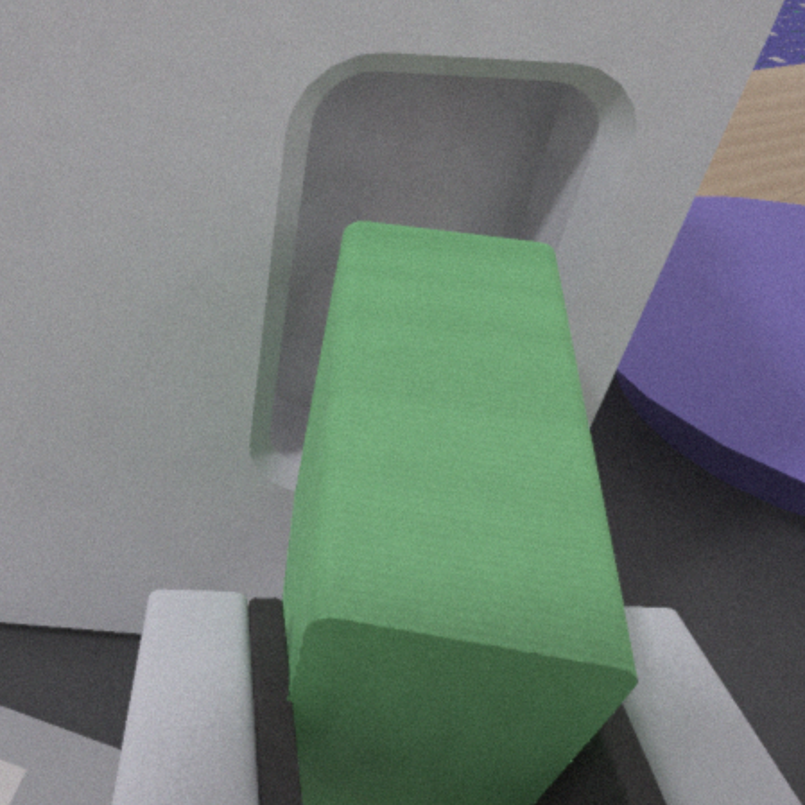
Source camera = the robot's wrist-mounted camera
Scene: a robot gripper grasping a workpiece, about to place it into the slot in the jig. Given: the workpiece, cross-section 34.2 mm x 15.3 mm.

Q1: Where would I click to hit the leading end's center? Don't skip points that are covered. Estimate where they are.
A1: [403, 395]

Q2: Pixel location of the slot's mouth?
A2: [413, 319]

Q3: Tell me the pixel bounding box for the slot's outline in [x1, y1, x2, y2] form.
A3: [265, 77, 625, 491]

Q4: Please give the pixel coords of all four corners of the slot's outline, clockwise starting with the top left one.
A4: [320, 77], [625, 95], [479, 491], [265, 475]

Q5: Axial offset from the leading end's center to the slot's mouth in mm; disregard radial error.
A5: 4.0 mm

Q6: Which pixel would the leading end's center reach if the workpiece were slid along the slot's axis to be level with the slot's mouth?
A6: [398, 367]

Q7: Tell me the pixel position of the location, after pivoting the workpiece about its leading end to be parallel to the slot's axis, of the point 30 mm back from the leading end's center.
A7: [466, 717]

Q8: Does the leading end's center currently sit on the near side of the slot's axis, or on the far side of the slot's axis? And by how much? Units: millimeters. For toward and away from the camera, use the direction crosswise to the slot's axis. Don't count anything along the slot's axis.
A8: Far side, 4.8 mm

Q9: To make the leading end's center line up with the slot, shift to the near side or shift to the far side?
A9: Near side

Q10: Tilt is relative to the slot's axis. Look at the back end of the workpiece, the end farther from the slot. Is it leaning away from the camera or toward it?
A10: Away

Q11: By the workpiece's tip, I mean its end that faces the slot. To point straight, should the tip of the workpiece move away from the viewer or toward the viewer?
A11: away

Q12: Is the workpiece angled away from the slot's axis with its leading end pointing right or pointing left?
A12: Right

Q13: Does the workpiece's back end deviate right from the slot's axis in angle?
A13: No

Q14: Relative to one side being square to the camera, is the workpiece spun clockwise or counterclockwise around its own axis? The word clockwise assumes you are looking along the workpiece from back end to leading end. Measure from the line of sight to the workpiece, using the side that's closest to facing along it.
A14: Clockwise
